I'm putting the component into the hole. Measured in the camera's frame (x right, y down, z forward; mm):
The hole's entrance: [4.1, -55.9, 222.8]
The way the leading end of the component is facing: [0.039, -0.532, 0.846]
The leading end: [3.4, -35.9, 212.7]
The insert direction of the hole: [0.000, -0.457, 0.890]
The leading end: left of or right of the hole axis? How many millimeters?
Left, 0.7 mm
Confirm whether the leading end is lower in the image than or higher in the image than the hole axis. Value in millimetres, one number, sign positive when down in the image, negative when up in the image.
13.1
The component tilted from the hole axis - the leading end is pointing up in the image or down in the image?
Up
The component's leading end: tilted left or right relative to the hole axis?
Right
